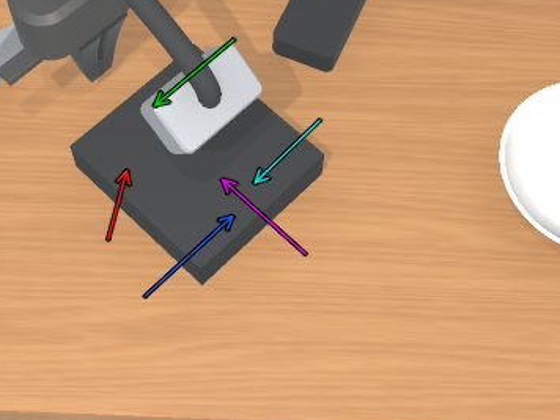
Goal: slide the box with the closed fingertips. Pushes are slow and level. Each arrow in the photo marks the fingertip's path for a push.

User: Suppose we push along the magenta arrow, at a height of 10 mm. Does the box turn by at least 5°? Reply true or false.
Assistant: false
